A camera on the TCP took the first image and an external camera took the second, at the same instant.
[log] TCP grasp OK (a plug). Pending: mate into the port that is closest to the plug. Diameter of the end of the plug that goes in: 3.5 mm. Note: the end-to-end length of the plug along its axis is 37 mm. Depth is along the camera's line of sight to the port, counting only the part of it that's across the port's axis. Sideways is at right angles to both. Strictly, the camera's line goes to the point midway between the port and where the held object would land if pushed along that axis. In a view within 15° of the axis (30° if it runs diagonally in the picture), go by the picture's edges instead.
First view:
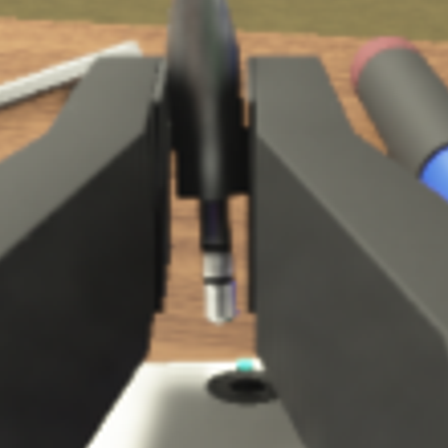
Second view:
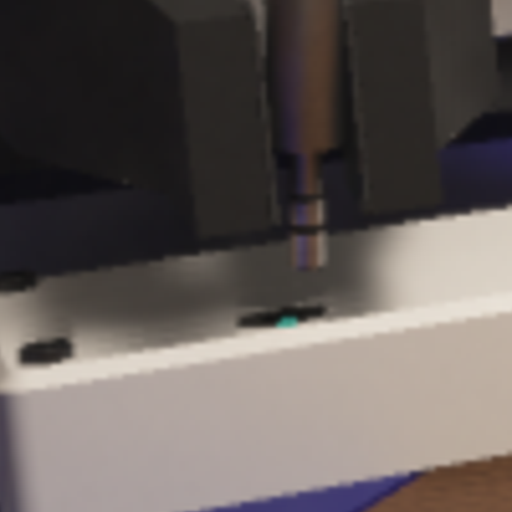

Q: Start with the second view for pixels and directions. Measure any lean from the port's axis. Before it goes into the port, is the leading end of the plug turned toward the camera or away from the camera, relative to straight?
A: away
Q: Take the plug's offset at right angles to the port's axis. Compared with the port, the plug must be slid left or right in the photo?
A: Left
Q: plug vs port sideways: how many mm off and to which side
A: 3 mm, right
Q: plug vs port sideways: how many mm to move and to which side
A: 3 mm, left
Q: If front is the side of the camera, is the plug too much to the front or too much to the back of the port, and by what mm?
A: Too much to the front, 4 mm.
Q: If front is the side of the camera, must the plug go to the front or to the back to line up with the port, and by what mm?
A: To the back, 4 mm.
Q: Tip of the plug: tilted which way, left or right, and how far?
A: 5° to the left
